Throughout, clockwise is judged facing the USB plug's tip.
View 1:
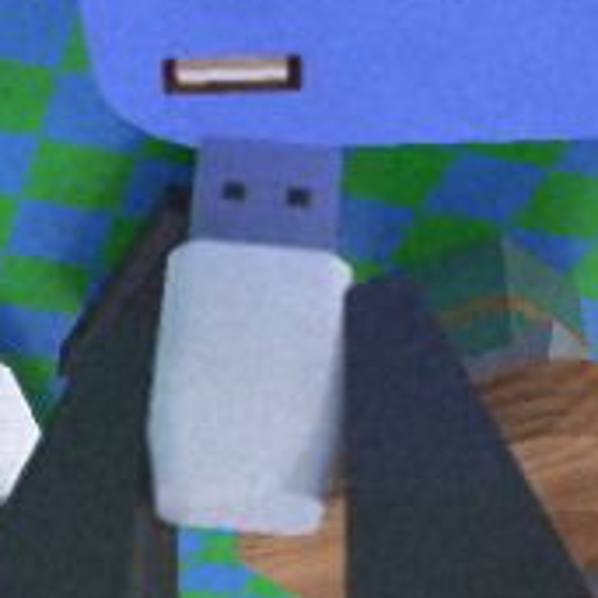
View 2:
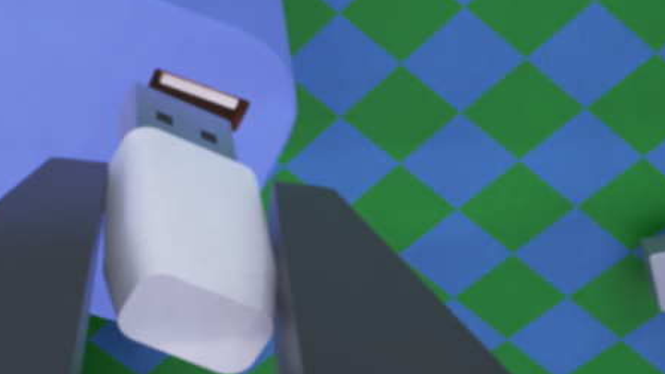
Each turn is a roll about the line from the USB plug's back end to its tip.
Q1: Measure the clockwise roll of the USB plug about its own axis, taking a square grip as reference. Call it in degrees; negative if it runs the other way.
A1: -22
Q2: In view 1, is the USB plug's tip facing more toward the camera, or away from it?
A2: away
